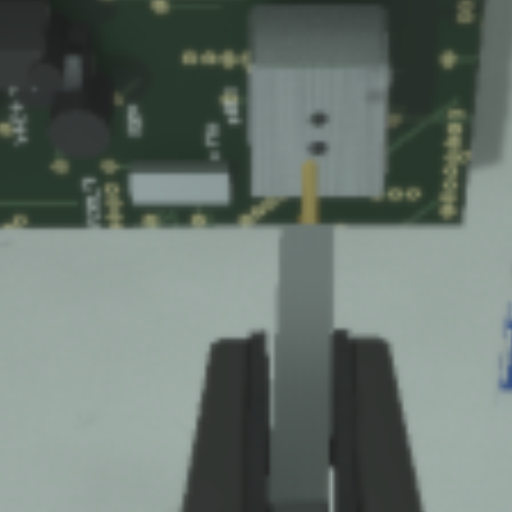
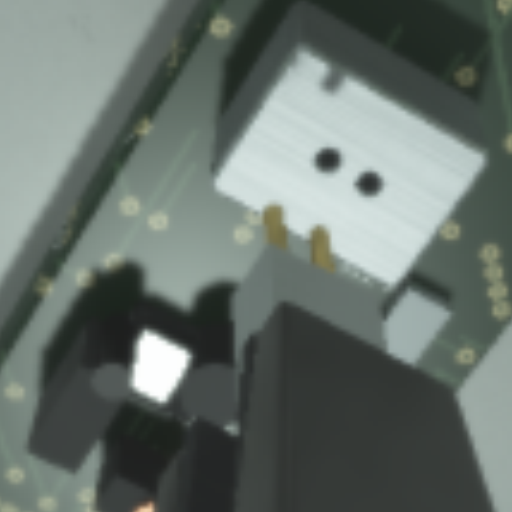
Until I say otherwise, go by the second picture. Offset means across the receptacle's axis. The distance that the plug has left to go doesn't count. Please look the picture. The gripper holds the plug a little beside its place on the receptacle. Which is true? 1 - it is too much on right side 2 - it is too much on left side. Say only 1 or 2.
2
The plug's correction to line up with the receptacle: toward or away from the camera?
Away
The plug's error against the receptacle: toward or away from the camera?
Toward
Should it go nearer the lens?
No
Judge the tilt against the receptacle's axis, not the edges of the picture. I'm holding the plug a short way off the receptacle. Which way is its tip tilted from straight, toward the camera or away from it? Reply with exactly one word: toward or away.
toward
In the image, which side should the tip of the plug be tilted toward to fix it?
Right
